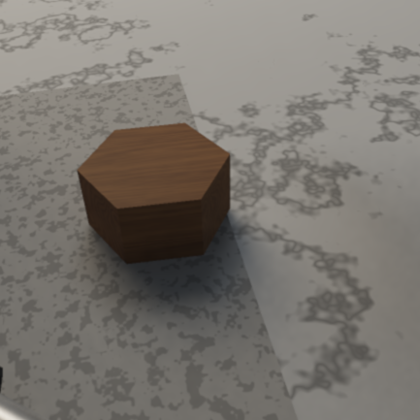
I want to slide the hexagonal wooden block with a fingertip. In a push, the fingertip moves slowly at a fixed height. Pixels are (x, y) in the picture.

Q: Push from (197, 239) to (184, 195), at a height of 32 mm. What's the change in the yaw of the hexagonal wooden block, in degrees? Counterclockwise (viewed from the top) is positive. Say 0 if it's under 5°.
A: 9
